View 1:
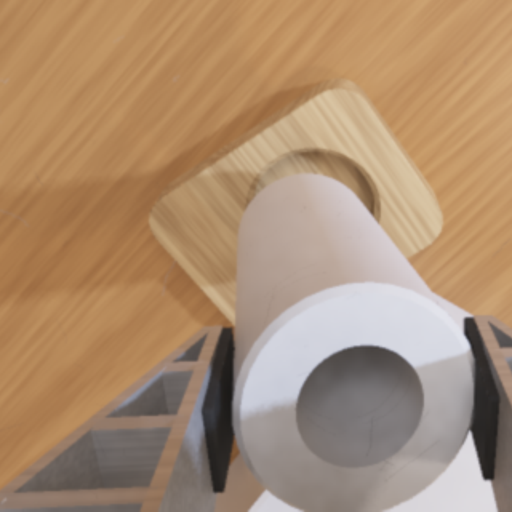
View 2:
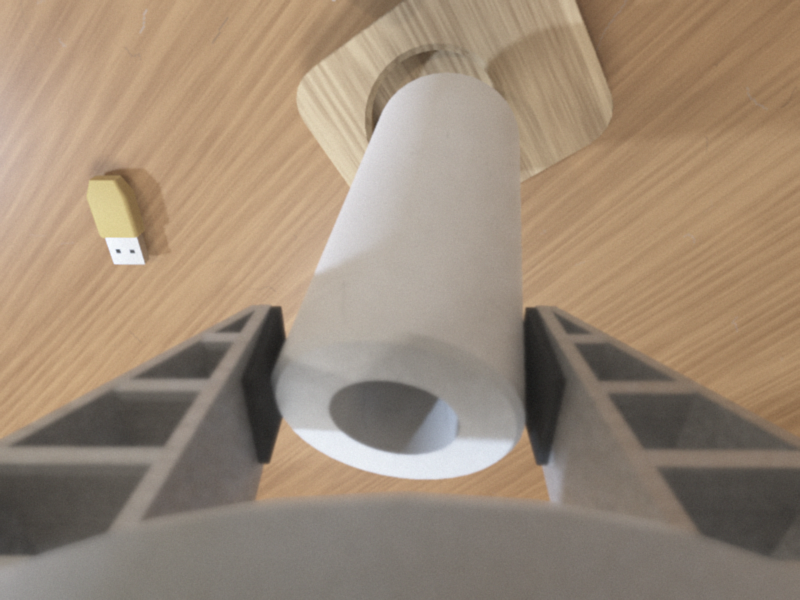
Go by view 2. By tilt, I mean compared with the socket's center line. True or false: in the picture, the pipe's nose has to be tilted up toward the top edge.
False
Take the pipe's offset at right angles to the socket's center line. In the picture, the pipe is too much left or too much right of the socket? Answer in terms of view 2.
Too much right
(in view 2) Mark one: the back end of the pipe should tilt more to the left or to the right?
right
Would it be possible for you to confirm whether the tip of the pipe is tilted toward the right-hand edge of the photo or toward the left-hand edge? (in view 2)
It is tilted toward the right-hand edge.
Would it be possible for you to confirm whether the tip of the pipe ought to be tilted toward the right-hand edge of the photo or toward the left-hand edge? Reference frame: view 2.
It ought to be tilted toward the left-hand edge.
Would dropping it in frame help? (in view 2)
No
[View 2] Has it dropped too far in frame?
Yes
